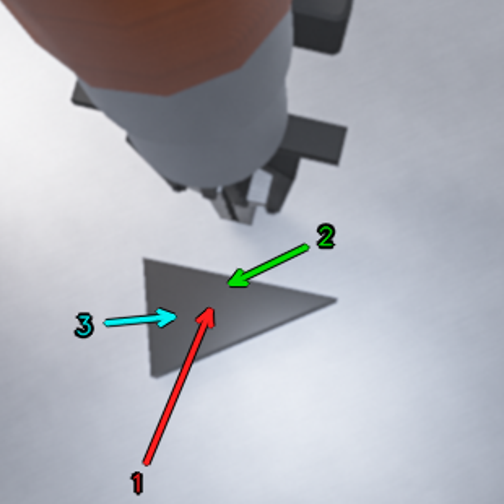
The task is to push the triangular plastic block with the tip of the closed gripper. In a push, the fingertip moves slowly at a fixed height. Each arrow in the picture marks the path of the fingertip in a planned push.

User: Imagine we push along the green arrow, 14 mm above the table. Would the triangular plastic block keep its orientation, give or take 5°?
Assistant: Yes
